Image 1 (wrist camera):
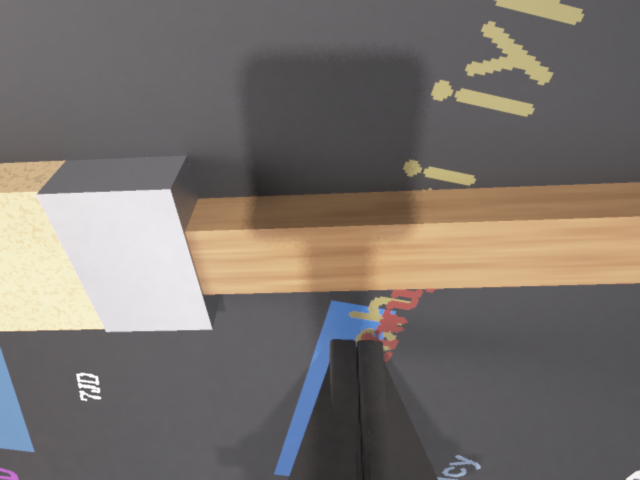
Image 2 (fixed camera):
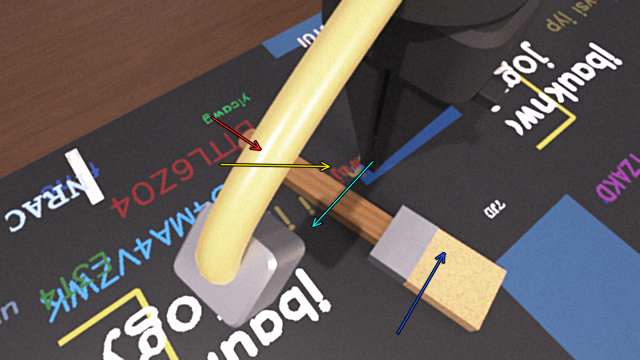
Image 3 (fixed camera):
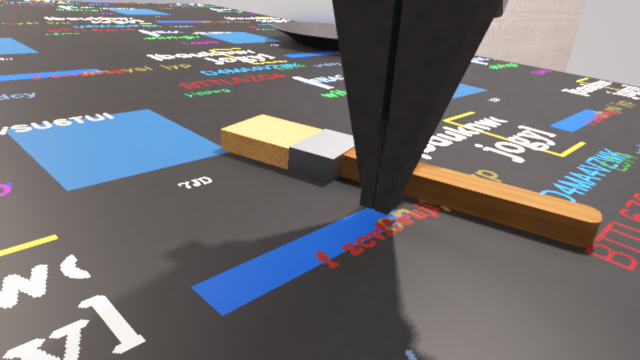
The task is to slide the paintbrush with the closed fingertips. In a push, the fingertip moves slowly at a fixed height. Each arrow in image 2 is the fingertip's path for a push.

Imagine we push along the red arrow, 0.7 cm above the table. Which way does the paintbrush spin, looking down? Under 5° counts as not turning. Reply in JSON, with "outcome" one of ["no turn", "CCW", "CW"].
{"outcome": "no turn"}
